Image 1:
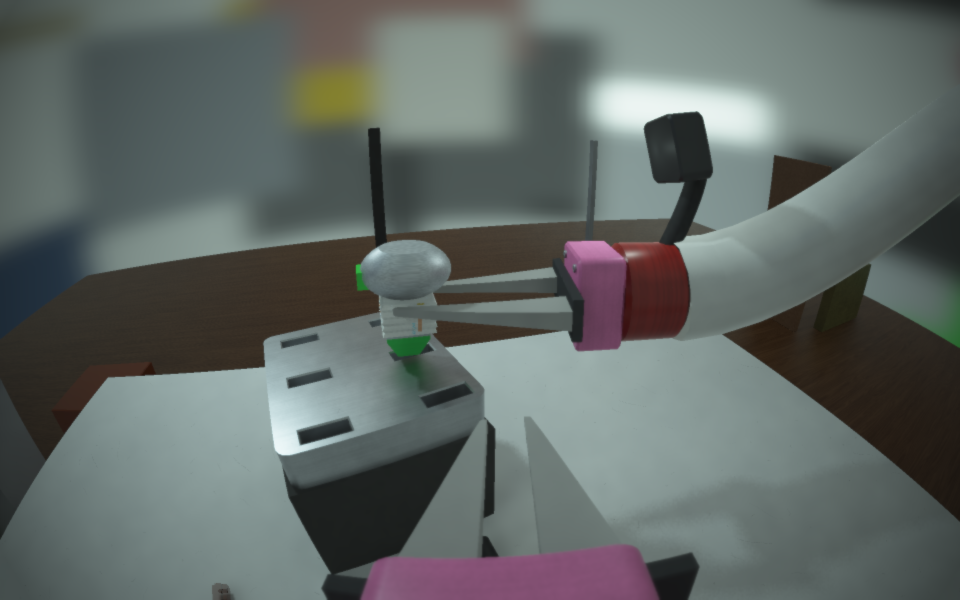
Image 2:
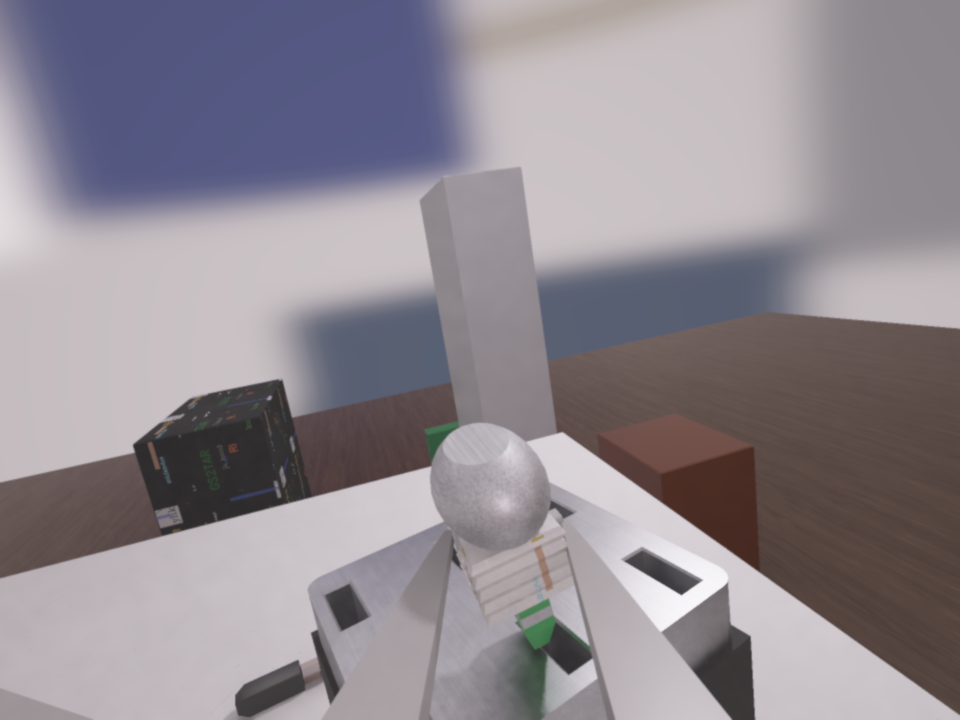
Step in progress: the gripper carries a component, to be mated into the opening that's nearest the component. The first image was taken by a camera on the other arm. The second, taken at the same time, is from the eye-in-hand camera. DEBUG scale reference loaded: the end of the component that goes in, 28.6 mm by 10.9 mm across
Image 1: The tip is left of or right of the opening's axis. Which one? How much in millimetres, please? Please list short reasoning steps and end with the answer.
Tip at [408, 353], opening at [412, 351]
Gap along the axis ≈ 2.6 mm
Pushed straight in, it lands at [408, 356]
Its miss has a component of 3.9 px left
Scale that way ≈ 1.44 px/mm
Offset = 3.9 / 1.44 = 2.7 mm
So: Left, 2.7 mm
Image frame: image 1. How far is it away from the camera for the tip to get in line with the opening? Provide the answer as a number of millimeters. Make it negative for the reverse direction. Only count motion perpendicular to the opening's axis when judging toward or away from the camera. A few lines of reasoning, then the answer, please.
Image 1: tip at [408, 353], opening at [412, 351]
Image 2: tip at [533, 631], opening at [554, 637]
Let g be the gap along the axis, d the offset away from image 1's camera, and s the offset to the right in image 1
s ≈ -2.7 mm
In image 1 it looks -1.1 mm out along the axis: 0.86 g + 0.51 d = -1.1
In image 2 it looks -7.1 mm across the axis (right is positive): 0.97 d + 0.26 s = -7.1
Solving: g = 2.6 mm, d = -6.6 mm
So: 6.6
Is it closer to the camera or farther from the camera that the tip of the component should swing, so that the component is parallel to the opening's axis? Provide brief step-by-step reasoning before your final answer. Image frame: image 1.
Tip at [408, 353]
50 mm back along its center line: [406, 289]
If it were straight, that would be at [401, 285]
The difference has a component of 3.8 px closer to the camera
At about 0.59 px/mm, that's 3.8 / 0.59 = 6.4 mm
Its rear end leans asin(6.4 / 50) = 7° that way, so its tip points farther from the camera
So: Closer
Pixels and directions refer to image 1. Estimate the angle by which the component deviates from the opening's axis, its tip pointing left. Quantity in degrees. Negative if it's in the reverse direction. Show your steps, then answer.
Tip at [408, 353]
50 mm back along its center line: [406, 289]
If it were straight, that would be at [401, 285]
The difference has a component of 4.0 px right
At about 1.6 px/mm, that's 4.0 / 1.6 = 2.5 mm
Its rear end leans asin(2.5 / 50) = 3° that way, so its tip points left
So: 3
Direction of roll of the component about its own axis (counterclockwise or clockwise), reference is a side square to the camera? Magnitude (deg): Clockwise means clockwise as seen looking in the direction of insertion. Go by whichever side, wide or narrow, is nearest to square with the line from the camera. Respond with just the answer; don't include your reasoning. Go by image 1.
Counterclockwise, 6 degrees
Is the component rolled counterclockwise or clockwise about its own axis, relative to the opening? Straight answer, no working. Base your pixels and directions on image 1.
Clockwise
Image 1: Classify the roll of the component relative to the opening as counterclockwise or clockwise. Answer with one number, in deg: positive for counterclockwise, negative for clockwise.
-14
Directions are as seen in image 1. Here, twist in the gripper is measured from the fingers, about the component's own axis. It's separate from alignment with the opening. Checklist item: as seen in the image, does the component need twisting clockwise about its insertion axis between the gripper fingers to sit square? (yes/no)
Yes
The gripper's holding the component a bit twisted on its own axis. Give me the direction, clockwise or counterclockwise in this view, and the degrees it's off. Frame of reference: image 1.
Counterclockwise, 19°
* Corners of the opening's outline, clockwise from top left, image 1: [389, 352], [428, 342], [434, 349], [395, 360]
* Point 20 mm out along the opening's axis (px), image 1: [409, 325]
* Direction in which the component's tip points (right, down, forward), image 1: [-0.07, 0.87, 0.48]
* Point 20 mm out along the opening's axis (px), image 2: [547, 589]
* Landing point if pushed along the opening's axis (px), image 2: [534, 637]
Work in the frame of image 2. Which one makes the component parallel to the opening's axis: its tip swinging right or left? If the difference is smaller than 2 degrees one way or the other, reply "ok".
Left
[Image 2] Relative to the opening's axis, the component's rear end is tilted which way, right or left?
Left
